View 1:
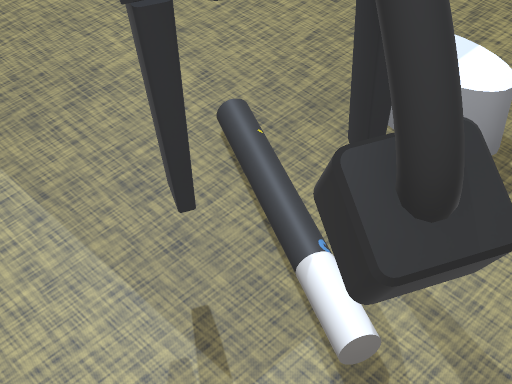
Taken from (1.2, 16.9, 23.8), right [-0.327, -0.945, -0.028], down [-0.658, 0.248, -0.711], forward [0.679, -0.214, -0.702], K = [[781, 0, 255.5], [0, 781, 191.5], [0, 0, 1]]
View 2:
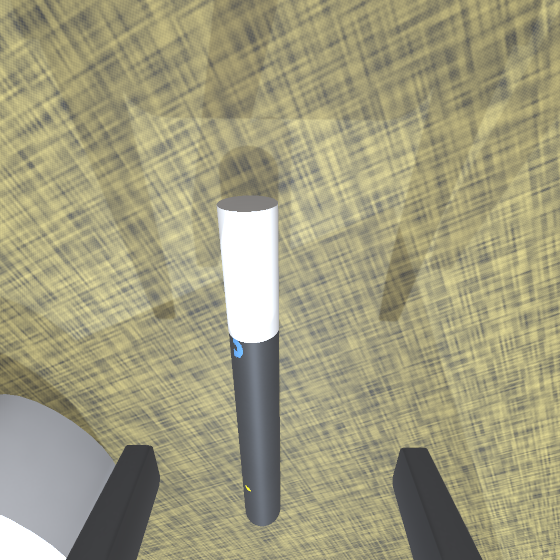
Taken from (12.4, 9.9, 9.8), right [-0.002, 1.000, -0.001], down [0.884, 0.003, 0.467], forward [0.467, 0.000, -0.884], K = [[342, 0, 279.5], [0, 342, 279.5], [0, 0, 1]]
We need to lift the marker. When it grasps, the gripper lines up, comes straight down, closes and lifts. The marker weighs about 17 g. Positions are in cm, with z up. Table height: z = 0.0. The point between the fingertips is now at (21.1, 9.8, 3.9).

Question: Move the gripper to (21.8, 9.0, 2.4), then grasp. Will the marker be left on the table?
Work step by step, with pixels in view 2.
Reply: Open fingertips: (148, 432) and (352, 434)
Their height above the table: 2.4 cm
Way in: clear.
Between the pads: nothing. They close 0.8 cm short of it.
Answer: Yes

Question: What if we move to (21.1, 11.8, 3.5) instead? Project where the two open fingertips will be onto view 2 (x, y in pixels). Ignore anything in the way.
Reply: (232, 448) and (462, 450)

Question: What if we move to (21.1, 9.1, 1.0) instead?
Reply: (161, 384) and (349, 385)
